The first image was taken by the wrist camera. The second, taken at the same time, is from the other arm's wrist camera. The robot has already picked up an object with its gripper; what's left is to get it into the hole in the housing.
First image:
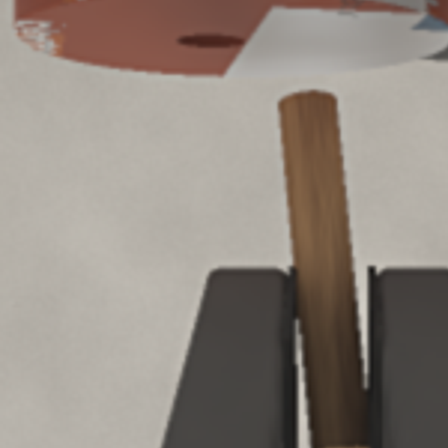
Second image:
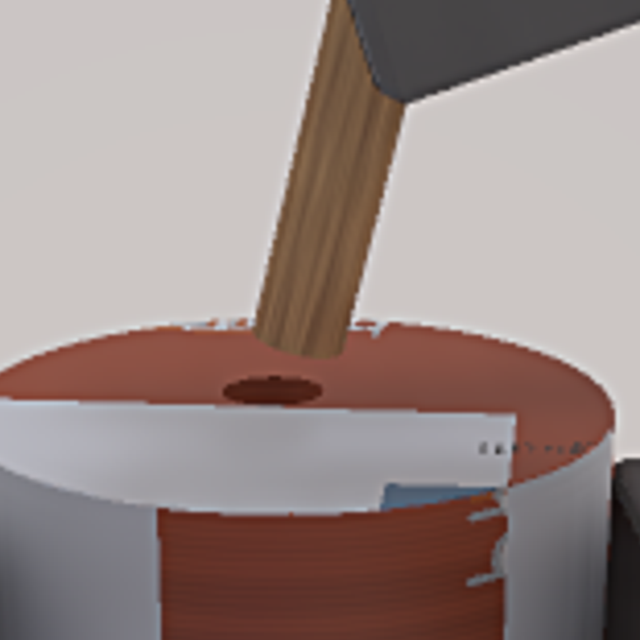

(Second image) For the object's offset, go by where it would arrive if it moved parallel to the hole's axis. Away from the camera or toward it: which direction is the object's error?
Toward the camera.

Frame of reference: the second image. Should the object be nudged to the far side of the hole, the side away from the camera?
Yes

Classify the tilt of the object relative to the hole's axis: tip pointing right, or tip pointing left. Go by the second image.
Left

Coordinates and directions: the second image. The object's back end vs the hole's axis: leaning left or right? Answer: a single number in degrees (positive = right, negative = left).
14

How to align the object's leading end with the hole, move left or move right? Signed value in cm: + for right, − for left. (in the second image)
-0.2

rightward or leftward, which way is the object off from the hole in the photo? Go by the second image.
rightward

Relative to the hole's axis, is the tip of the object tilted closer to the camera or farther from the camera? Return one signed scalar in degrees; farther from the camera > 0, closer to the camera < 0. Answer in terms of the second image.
5

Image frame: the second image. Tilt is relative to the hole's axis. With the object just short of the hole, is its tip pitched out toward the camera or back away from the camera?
Back away from the camera

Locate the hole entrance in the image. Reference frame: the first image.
[211, 41]

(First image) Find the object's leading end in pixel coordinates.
[307, 102]

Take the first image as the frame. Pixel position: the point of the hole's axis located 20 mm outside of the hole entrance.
[211, 222]

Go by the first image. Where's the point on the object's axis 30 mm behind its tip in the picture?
[333, 366]

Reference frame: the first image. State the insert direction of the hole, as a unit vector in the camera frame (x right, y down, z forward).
[0.00, -1.00, 0.00]

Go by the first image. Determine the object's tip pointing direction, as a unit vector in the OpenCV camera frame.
[-0.10, -0.97, 0.23]

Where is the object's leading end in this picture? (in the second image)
[297, 339]

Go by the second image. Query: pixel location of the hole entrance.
[272, 391]

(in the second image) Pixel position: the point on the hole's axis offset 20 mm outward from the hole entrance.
[269, 122]

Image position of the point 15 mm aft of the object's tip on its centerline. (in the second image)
[349, 131]

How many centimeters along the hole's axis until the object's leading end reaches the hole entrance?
0.7 cm

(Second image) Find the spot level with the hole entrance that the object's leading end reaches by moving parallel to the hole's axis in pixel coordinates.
[298, 434]

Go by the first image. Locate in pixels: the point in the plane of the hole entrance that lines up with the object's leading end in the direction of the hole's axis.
[307, 39]

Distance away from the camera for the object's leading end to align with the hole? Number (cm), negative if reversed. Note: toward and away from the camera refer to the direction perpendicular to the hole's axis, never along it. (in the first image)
0.2

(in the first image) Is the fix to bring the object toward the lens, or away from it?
Away from the lens, 2 mm.
